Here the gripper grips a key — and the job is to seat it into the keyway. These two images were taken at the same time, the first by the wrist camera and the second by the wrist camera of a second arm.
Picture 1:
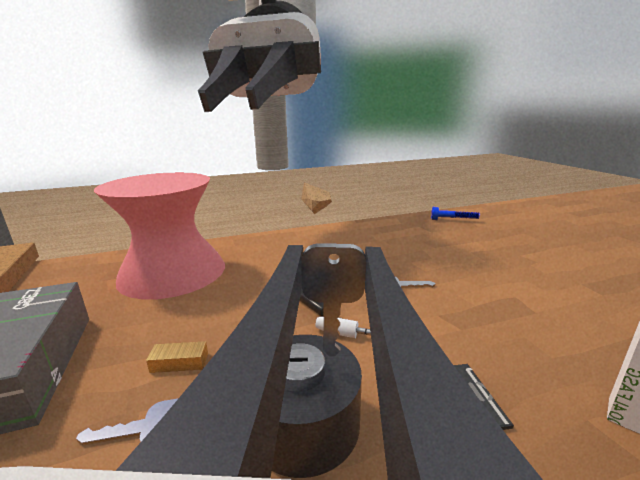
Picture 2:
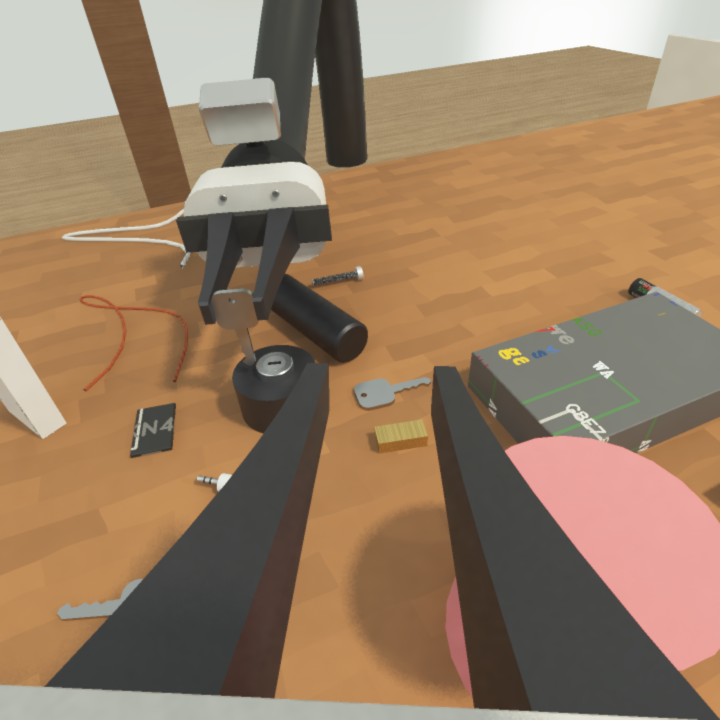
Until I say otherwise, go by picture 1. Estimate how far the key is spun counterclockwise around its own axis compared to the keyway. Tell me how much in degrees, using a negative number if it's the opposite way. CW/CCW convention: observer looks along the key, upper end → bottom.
-3
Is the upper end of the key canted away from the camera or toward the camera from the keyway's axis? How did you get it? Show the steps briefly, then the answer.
If it were straight, the key would be seen about 49° from end-on
It's seen about 48° from end-on
Its upper end leans 49 - 48 = 1° toward the camera, so its bottom points away from the camera
Answer: Toward
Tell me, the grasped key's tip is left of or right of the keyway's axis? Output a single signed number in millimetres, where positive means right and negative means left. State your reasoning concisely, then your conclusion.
Bottom at (331, 354), keyway at (298, 359)
Gap along the axis ≈ 1.5 mm
Pushed straight in, it lands at (331, 357)
Its miss has a component of 33.1 px right
Scale that way ≈ 2.45 px/mm
Offset = 33.1 / 2.45 = 13.5 mm
Answer: +13.5
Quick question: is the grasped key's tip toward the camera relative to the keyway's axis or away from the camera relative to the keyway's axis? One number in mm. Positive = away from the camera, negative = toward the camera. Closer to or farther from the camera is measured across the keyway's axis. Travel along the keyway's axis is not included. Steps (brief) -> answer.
Picture 1: bottom at (331, 354), keyway at (298, 359)
Picture 2: bottom at (250, 364), keyway at (274, 363)
Let g be the gap along the axis, d the offset away from picture 1's camera, and s the offset to the right in picture 1
s ≈ 13.5 mm
In picture 1 it looks 0.9 mm out along the axis: 0.75 g + 0.66 d - 0.04 s = 0.9
In picture 2 it looks 2.0 mm out along the axis: 0.77 g - 0.63 d + 0.09 s = 2.0
Solving: g = 1.5 mm, d = 0.5 mm
Answer: +0.5
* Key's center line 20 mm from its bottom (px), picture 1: (332, 314)
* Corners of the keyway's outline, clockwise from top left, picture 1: (289, 357), (308, 357), (308, 361), (289, 362)
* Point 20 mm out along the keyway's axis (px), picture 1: (296, 318)
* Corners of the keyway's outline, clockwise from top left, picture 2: (267, 362), (280, 361), (280, 363), (267, 365)
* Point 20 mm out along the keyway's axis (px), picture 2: (268, 335)
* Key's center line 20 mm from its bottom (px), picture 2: (242, 336)
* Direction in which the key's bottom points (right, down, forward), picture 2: [0.07, 0.78, 0.62]
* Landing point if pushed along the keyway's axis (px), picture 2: (250, 366)
